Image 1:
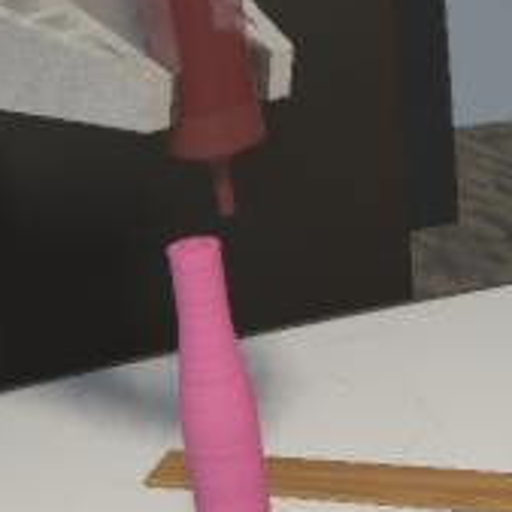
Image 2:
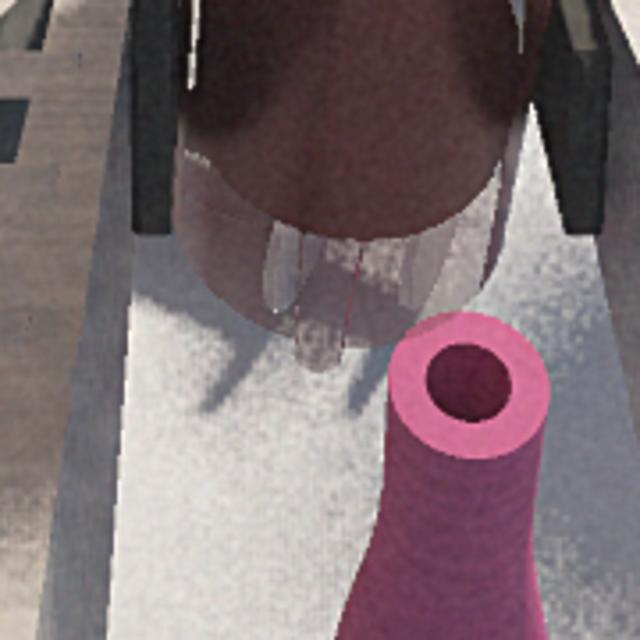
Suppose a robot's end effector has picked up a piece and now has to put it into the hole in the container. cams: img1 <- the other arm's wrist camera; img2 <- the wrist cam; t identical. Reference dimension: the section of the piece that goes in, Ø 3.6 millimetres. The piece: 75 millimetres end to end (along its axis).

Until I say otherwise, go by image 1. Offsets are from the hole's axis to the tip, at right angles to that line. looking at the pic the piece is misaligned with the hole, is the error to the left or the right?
to the right
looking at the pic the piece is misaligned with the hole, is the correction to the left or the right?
to the left
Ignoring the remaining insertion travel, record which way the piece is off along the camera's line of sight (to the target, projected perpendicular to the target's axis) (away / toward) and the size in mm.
Away, 6 mm
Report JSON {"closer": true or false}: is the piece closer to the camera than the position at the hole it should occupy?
{"closer": false}
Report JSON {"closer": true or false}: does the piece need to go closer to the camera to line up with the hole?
{"closer": true}
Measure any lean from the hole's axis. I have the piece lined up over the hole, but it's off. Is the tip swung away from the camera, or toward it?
Away from the camera.
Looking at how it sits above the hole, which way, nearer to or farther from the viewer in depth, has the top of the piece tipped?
Toward the viewer
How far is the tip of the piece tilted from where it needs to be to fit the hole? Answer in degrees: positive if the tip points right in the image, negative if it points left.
+3°
